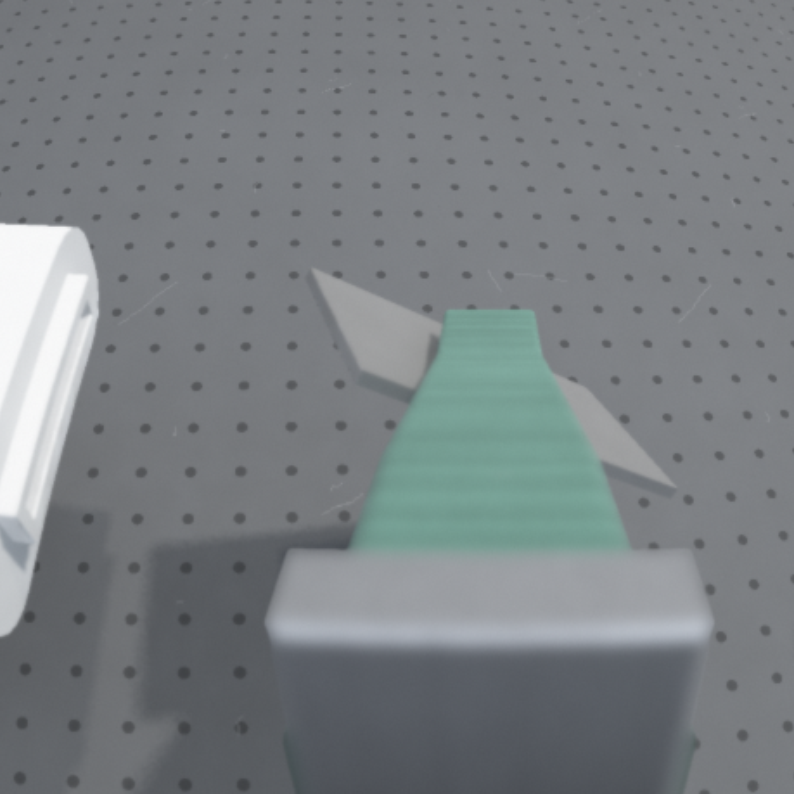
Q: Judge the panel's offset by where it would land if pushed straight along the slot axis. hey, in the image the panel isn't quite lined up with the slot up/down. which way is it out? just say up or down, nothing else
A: up

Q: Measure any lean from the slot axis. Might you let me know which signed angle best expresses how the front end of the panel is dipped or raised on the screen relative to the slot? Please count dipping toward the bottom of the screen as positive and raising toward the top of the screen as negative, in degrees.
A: -15°

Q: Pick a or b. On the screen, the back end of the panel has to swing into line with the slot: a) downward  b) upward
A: b

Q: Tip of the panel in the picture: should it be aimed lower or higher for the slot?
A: lower

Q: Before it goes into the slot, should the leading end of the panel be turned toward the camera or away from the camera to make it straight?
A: away

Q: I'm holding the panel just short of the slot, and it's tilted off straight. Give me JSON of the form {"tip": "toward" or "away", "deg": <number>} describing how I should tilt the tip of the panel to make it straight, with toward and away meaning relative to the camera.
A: {"tip": "away", "deg": 27}

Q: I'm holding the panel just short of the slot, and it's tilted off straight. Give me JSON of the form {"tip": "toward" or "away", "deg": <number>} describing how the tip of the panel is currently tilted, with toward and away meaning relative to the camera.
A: {"tip": "toward", "deg": 27}
